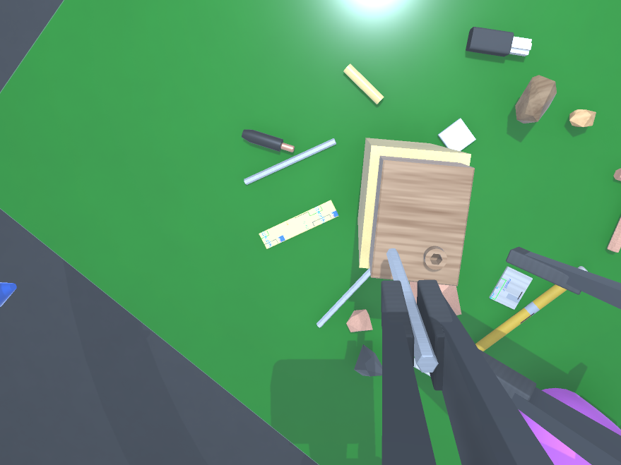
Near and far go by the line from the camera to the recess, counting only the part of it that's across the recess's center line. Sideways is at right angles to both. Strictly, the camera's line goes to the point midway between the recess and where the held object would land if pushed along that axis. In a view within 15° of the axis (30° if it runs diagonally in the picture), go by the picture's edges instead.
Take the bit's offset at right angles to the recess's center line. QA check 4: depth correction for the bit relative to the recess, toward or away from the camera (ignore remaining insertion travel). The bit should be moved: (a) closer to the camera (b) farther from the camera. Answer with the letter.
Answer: b
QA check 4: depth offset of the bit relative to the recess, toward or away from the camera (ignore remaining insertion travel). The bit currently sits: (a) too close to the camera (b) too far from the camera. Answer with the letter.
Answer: a
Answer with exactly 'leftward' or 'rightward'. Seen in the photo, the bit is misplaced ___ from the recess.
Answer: leftward
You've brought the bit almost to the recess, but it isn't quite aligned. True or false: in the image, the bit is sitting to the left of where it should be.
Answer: True
